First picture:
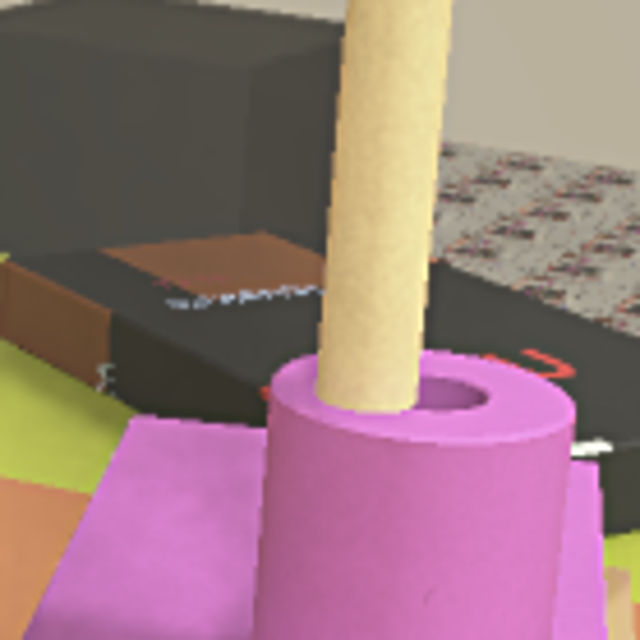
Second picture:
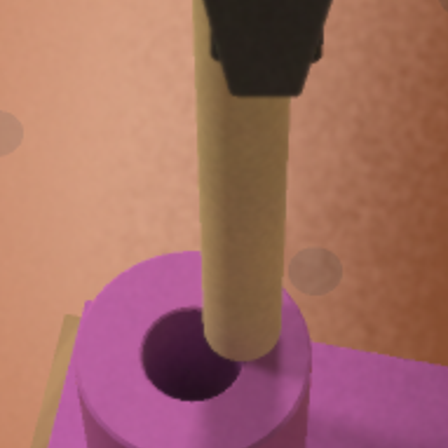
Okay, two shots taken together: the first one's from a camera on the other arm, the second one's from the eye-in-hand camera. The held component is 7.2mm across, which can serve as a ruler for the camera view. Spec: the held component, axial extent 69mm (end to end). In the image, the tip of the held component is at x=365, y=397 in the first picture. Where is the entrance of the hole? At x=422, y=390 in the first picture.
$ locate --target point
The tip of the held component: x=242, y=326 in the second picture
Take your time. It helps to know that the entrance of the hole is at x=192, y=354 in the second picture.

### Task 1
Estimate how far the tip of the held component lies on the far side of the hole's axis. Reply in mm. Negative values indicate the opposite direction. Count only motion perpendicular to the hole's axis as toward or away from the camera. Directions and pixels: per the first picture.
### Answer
-3.6
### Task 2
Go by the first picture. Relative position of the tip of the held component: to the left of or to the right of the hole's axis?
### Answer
Left
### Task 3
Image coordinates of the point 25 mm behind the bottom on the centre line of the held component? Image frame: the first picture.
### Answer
x=395, y=53
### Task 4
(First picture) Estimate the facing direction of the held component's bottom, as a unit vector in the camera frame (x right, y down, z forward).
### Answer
[-0.06, 0.96, 0.26]
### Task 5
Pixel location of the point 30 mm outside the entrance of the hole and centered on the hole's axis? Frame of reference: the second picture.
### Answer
x=184, y=164
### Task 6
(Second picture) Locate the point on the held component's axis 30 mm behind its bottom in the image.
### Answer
x=242, y=132
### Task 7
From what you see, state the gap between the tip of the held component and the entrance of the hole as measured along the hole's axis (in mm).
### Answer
0.1 mm
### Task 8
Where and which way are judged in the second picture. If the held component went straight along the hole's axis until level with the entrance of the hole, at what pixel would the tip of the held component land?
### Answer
x=242, y=327
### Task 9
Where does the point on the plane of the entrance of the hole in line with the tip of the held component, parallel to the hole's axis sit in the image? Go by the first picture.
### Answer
x=365, y=399
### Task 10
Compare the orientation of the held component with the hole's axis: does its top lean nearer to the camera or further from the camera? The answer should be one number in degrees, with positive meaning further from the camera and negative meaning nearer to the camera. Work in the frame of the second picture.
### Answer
0
